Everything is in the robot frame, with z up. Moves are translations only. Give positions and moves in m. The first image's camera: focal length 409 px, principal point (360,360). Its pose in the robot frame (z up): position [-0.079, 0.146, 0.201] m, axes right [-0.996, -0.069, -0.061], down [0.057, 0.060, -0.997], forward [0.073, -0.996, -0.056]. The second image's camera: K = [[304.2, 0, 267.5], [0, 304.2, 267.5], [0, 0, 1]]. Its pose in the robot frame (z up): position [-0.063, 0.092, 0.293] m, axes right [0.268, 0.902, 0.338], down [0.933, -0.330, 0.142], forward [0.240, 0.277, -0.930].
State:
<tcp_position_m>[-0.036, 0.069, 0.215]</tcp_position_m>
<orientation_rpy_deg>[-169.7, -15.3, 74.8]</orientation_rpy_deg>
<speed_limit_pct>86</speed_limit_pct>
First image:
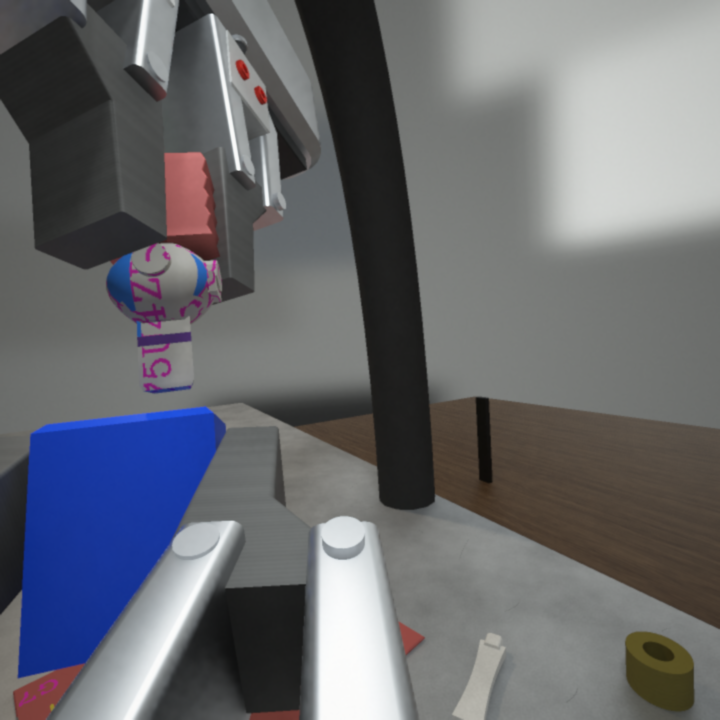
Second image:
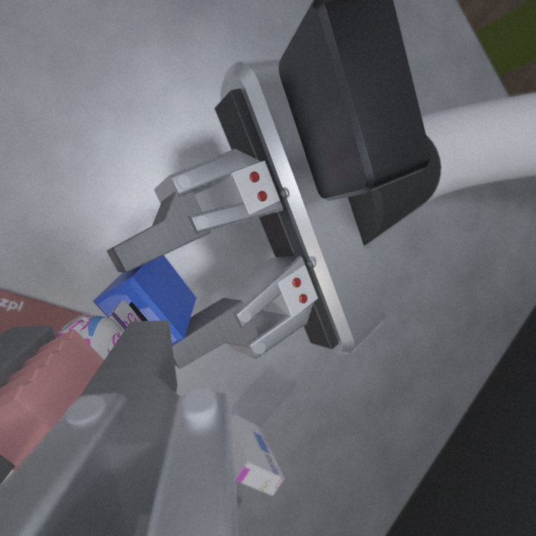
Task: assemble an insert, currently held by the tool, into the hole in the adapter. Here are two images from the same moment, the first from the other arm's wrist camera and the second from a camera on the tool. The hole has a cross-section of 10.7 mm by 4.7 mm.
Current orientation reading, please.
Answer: [-169.7, -15.3, 74.8]
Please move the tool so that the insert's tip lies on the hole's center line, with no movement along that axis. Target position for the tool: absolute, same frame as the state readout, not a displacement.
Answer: [-0.032, 0.068, 0.214]
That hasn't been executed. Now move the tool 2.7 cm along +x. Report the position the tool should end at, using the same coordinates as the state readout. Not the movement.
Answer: [-0.009, 0.069, 0.215]
